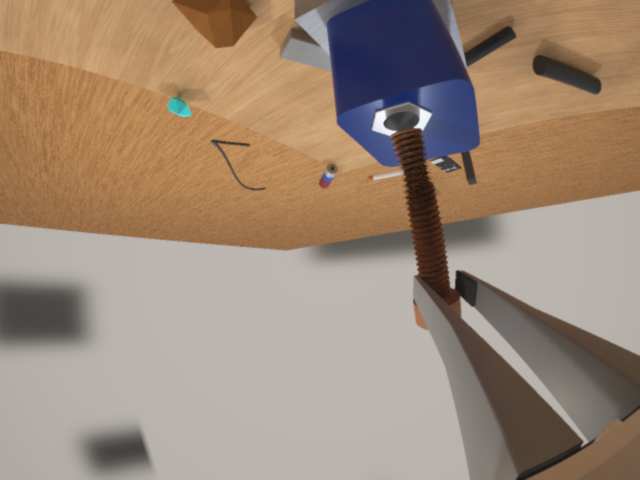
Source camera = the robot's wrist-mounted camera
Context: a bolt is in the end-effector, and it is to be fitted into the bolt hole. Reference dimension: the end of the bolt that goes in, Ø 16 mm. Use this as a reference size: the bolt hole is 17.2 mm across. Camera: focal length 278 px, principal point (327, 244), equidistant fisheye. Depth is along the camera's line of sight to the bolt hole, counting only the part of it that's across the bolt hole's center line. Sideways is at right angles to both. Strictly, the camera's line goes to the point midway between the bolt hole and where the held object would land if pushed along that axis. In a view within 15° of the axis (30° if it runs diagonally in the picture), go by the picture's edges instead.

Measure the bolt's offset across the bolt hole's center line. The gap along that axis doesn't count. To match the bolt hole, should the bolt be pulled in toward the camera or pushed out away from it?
Pulled in

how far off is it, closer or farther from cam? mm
farther, 3.1 mm

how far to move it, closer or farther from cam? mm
closer, 3.1 mm

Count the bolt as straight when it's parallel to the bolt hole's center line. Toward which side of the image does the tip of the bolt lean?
Left

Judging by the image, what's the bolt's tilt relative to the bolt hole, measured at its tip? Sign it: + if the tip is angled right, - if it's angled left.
-3°

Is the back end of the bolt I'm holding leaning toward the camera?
No.

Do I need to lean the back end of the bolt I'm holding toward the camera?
Yes.

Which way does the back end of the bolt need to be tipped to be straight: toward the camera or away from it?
The back end needs to be tipped toward the camera.

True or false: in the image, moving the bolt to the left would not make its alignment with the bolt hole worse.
True

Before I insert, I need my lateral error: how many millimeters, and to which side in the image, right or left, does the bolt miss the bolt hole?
1.0 mm, right
